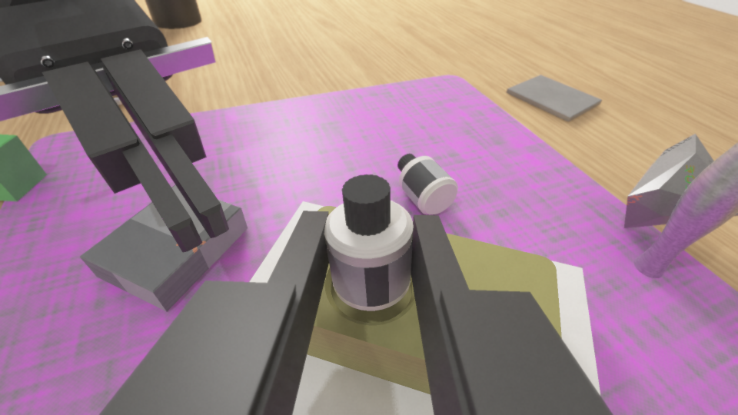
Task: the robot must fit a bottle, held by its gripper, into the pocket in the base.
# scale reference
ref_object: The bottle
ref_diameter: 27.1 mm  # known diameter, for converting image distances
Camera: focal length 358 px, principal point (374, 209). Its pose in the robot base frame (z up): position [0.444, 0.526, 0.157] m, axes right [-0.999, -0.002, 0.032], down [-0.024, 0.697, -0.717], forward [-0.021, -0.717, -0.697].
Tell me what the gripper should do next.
Tilt the bottle's upper end 4.0 degrees right and 3.6 degrees toward the camera, pivoting on its bottom. Move the bottle 1.0 mm away from the camera. Then slide it straight in.

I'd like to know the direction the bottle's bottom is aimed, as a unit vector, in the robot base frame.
[-0.07, 0.06, -1.00]

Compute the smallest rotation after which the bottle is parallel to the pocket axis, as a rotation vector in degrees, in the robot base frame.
[-4, -4, 0]

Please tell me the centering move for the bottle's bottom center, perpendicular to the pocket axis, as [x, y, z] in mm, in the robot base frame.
[0.0, -1.0, 0.0]

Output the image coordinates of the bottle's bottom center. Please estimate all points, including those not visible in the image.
(371, 280)

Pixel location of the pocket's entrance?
(371, 282)

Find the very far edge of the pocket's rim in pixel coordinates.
(373, 250)

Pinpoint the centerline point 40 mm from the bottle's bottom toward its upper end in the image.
(366, 190)

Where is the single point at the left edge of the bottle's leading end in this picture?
(339, 280)

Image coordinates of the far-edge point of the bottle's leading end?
(373, 256)

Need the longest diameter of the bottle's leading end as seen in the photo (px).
65 px

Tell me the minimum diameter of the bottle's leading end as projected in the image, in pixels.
52 px

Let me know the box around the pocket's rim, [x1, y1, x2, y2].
[330, 250, 412, 319]

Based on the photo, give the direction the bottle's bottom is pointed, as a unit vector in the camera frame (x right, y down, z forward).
[0.03, 0.76, 0.65]

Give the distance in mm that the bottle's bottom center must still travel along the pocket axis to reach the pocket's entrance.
2.2 mm

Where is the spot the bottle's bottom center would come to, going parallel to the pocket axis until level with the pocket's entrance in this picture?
(371, 284)

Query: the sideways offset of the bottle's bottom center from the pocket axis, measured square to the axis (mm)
1.0 mm
